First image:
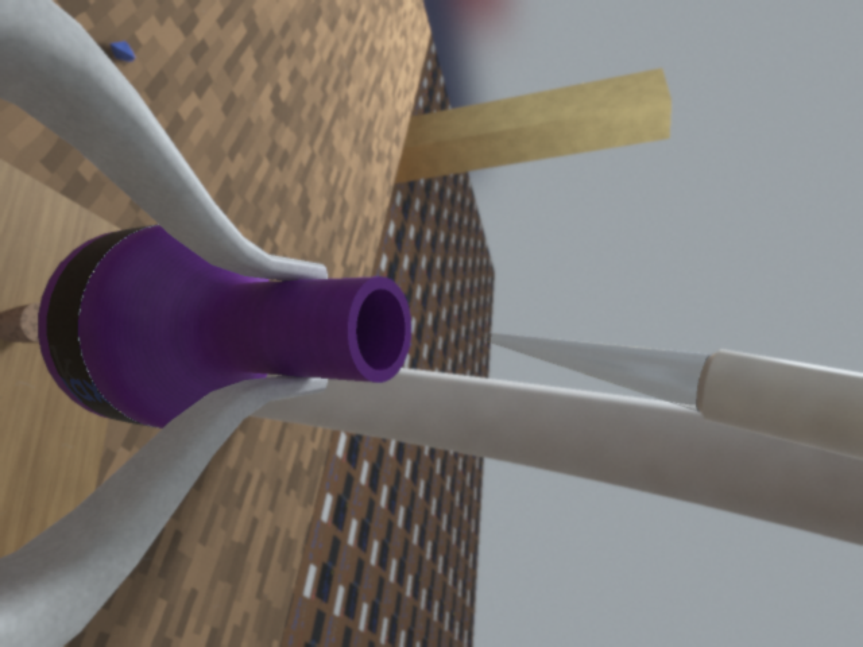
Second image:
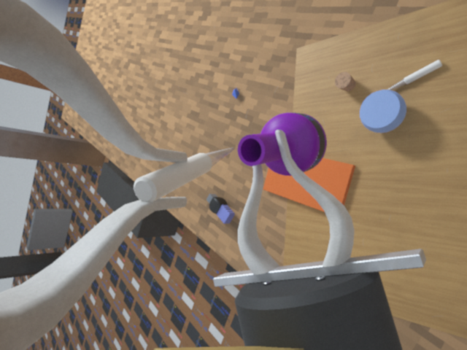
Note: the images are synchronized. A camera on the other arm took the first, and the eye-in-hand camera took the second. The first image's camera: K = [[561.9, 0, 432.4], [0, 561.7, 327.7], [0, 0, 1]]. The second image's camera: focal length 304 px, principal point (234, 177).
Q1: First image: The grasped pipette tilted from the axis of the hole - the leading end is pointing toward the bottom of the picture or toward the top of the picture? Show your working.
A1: Leading end at (486, 336)
30 mm back along its center line: (683, 378)
If it were straight, that would be at (695, 341)
The difference has a component of 36.3 px toward the bottom of the picture
At about 7.94 px/mm, that's 36.3 / 7.94 = 4.6 mm
Its rear end leans asin(4.6 / 30) = 9° that way, so its leading end points toward the top of the picture
=> Up
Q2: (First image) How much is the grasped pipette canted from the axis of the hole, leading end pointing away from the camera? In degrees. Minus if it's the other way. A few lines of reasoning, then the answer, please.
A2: If it were straight, the grasped pipette would be seen about 64° from end-on
It's seen about 55° from end-on
Its rear end leans 64 - 55 = 9° nearer to the camera, so its leading end points further from the camera
=> 9
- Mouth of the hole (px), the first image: (382, 329)
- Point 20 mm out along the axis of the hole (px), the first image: (487, 331)
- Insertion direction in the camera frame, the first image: [-0.85, -0.01, 0.52]
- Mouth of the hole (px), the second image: (250, 150)
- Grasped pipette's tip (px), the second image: (232, 148)
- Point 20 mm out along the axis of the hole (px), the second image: (231, 153)
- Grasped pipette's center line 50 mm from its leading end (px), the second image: (182, 172)
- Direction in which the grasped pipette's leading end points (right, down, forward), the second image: [0.37, -0.26, 0.89]
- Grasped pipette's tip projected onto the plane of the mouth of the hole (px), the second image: (250, 146)
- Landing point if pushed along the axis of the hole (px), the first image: (389, 334)
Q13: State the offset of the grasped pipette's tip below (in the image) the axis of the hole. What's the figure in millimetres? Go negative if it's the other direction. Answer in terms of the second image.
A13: -2.3
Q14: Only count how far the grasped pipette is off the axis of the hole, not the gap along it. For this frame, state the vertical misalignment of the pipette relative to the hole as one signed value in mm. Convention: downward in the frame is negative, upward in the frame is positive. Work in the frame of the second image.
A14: +2.3 mm
